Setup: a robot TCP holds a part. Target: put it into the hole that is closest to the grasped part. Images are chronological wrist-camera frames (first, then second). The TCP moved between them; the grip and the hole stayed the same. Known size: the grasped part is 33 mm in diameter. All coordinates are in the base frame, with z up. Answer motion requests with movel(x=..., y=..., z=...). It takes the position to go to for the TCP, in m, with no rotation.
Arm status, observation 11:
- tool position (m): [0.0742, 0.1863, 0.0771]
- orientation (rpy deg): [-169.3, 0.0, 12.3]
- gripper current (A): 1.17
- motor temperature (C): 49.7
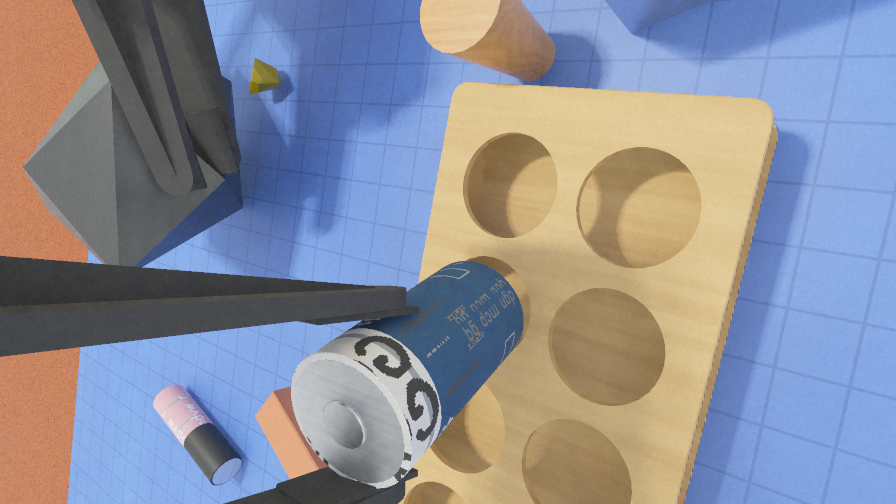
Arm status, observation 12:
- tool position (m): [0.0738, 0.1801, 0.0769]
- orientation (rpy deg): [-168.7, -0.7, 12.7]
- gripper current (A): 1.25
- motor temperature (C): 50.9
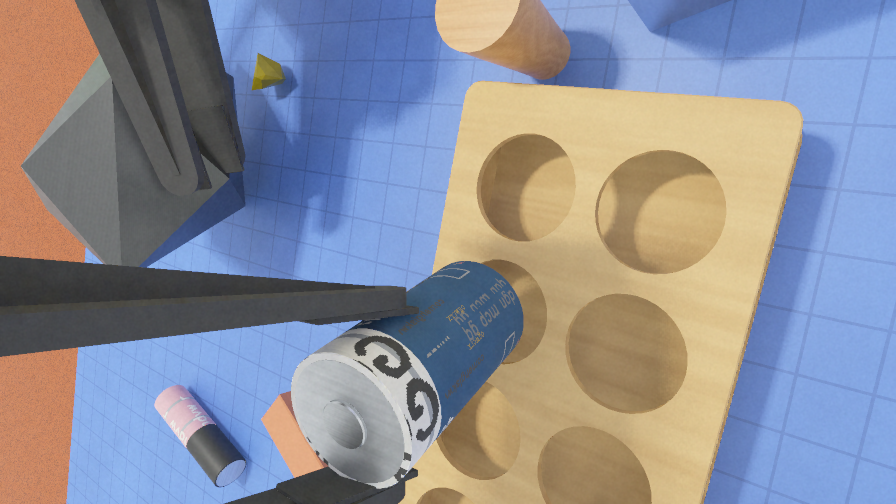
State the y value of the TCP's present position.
0.1801 m
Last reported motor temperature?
50.9 C
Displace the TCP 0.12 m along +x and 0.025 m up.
movel(x=0.1938, y=0.1801, z=0.1019)
